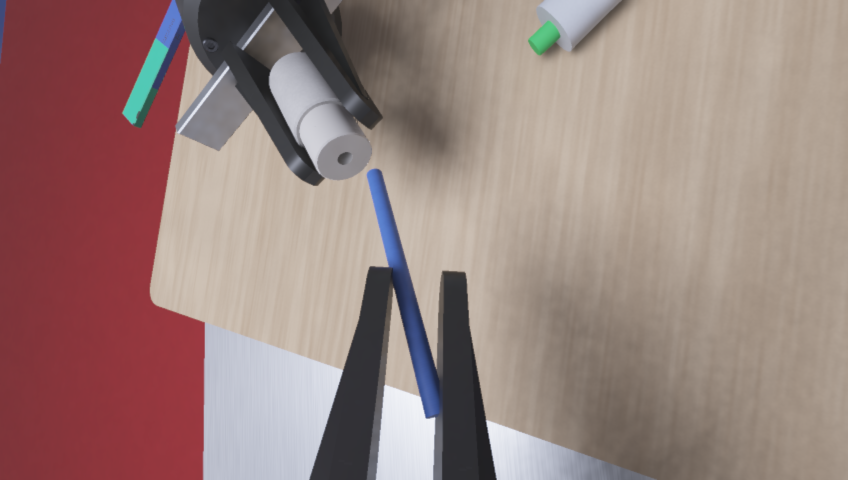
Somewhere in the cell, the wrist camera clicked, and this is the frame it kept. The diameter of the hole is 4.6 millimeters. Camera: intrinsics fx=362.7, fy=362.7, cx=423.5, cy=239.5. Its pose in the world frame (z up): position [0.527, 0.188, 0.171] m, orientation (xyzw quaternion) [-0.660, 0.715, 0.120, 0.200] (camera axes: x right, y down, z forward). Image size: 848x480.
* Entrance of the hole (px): [345, 158]
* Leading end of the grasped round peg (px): [374, 174]
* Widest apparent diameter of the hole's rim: 16 px
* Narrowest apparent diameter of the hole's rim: 12 px
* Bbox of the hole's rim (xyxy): [337, 152, 352, 164]
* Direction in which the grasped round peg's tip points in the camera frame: [-0.26, -0.81, 0.53]
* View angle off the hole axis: 45°
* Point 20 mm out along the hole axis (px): [373, 206]
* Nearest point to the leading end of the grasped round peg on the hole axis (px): [361, 186]
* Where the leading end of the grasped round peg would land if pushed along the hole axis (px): [357, 146]

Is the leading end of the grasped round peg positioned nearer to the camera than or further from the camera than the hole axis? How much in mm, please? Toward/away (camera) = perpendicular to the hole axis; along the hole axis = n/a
Nearer, 1.5 mm

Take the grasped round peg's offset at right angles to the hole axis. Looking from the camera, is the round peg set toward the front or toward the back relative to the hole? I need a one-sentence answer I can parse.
It is set toward the front.

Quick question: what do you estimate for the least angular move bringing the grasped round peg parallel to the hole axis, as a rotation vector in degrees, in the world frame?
[6, -6, 10]

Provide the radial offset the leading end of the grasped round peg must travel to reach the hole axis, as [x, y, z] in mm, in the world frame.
[-2.7, 4.1, 0.4]

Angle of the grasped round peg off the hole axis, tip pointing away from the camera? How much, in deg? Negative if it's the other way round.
4

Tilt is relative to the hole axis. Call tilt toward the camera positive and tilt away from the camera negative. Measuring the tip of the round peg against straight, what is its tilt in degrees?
-4°

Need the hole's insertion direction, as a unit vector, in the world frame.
[0.82, 0.56, -0.15]

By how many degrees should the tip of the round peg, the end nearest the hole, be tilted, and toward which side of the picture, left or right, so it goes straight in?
13° to the left

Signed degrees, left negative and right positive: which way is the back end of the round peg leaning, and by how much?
-13°
